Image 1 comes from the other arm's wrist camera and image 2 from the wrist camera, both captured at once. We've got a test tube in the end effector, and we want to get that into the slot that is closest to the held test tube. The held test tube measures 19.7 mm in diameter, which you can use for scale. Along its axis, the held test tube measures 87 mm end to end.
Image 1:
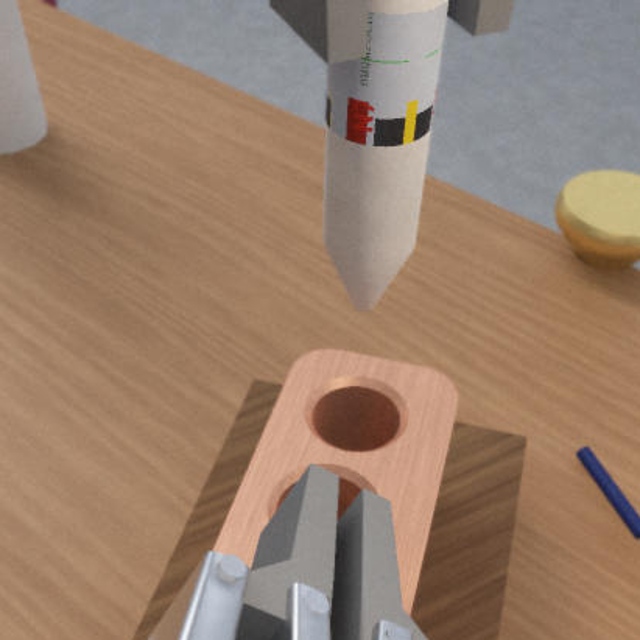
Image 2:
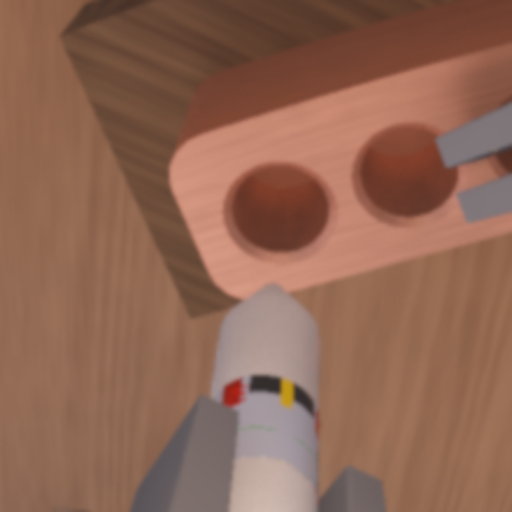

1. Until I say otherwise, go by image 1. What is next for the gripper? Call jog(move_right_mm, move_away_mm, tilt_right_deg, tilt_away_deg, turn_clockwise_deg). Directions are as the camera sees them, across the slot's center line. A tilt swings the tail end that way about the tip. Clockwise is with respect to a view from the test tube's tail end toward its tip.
jog(0.5, -0.7, 0, 0, 0)
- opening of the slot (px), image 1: [356, 412]
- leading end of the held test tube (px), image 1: [363, 304]
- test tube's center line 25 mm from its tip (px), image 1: [371, 207]
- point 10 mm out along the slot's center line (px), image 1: [358, 386]
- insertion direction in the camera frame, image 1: [-0.02, 0.63, 0.78]
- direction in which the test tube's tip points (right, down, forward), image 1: [-0.02, 0.62, 0.78]
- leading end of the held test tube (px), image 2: [272, 293]
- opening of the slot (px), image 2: [280, 213]
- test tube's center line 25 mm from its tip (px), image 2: [267, 360]
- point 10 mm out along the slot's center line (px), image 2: [278, 233]
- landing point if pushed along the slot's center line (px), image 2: [278, 216]
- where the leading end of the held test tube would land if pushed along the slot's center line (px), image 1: [354, 410]
